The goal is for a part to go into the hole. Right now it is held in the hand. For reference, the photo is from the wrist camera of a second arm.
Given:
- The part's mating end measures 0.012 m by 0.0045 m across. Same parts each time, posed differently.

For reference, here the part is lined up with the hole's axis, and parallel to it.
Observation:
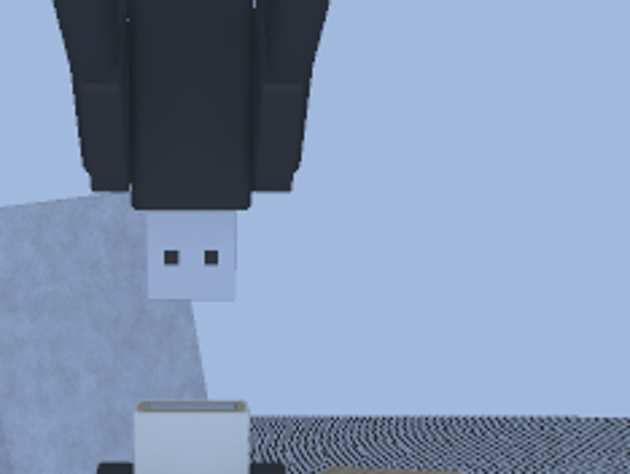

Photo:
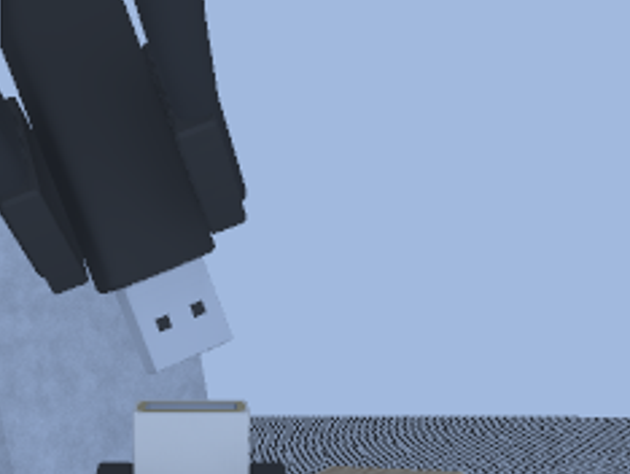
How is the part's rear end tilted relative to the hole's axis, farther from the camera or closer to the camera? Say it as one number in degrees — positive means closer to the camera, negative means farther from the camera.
-1
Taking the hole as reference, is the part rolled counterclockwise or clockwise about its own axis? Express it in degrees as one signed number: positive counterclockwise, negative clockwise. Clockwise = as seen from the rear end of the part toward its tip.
24
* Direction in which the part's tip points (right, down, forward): [0.36, 0.92, 0.15]
